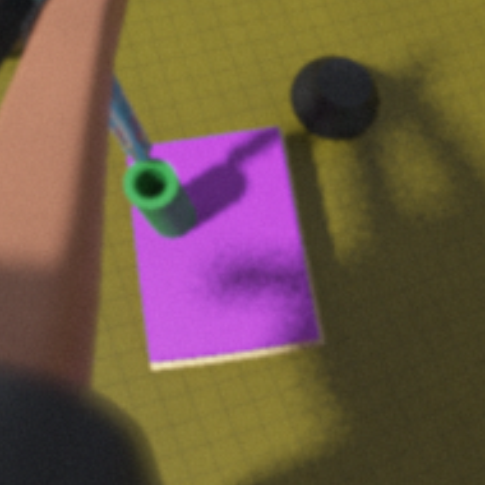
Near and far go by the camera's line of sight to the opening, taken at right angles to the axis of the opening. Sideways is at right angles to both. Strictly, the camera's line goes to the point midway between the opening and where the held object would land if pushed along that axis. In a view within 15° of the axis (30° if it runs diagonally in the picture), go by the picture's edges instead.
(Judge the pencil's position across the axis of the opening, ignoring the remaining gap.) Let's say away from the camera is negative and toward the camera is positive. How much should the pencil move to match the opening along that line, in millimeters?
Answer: +5 mm
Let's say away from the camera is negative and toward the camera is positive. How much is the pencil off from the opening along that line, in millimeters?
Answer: -5 mm
